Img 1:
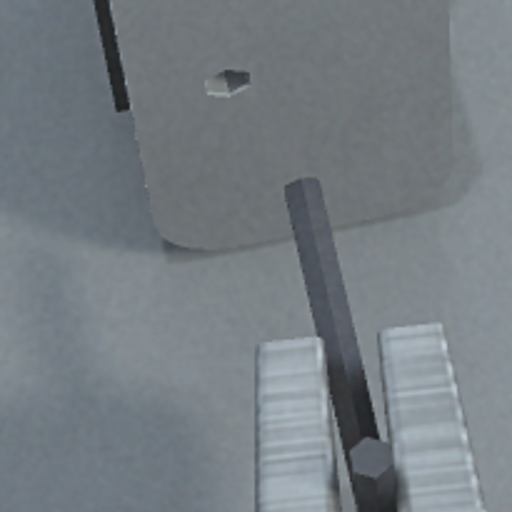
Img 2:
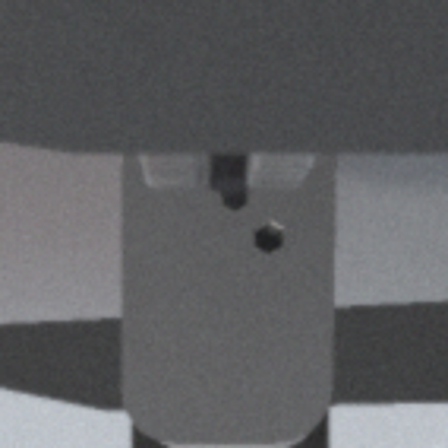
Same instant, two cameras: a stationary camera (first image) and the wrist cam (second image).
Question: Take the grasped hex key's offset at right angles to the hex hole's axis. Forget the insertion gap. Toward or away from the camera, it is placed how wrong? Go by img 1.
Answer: Too far away from the camera
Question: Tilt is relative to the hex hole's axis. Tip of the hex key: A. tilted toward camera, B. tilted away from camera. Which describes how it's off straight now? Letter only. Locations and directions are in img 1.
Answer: A
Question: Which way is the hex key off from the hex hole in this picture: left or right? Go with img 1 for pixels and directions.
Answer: right
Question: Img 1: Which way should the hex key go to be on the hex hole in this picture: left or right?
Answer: left
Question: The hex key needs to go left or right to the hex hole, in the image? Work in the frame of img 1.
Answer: Left
